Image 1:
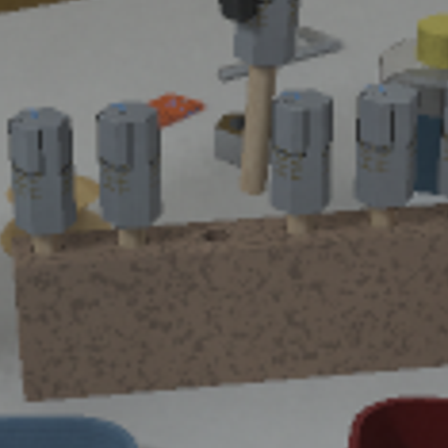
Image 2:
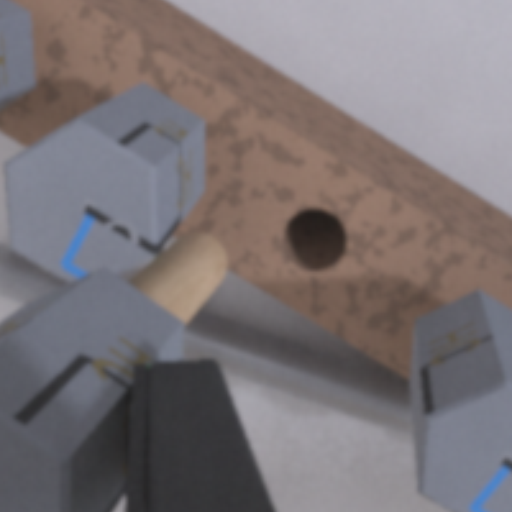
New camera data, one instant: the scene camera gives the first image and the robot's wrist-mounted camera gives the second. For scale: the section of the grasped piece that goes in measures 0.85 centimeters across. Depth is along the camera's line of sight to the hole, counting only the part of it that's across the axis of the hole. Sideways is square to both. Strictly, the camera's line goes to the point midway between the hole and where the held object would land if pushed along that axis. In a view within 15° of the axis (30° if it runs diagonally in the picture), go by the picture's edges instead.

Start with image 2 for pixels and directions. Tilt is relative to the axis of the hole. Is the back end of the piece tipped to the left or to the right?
left
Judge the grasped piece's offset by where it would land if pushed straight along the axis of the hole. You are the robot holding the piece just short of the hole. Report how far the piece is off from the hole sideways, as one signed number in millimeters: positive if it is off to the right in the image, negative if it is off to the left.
-14 mm
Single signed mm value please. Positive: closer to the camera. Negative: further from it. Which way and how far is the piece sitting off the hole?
-6
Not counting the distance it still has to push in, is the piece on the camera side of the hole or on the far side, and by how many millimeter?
On the far side, 6 mm.
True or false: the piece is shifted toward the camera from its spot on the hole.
False
